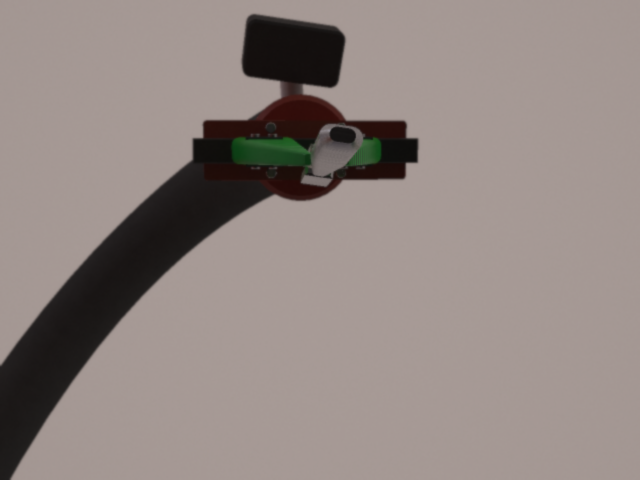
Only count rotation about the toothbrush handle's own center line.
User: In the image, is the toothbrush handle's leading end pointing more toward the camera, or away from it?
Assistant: toward
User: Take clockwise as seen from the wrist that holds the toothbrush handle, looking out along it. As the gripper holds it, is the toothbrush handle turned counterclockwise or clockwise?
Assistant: counterclockwise
